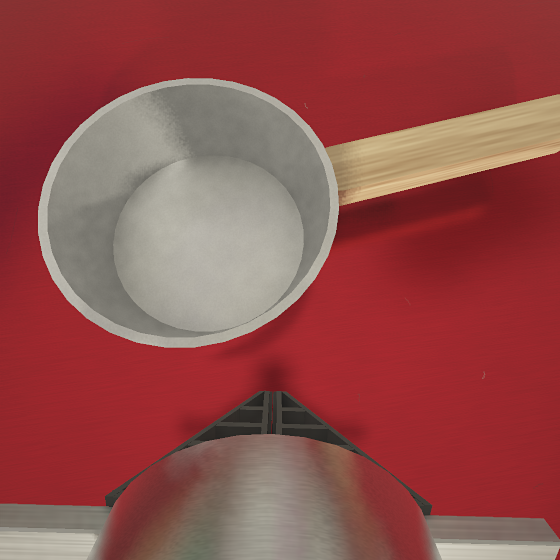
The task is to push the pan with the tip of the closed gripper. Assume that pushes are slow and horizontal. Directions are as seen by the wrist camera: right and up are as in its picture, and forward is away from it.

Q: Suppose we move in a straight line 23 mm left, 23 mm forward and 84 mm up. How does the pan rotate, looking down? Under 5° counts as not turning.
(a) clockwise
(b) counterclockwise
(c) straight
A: c
